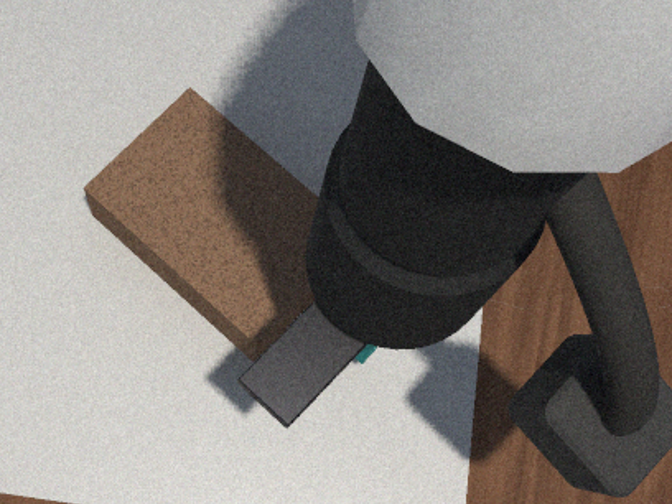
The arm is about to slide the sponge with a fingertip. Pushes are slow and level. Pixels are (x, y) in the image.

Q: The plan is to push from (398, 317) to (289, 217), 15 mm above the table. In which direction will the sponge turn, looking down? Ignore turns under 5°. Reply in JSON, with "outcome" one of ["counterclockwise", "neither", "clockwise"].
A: {"outcome": "counterclockwise"}
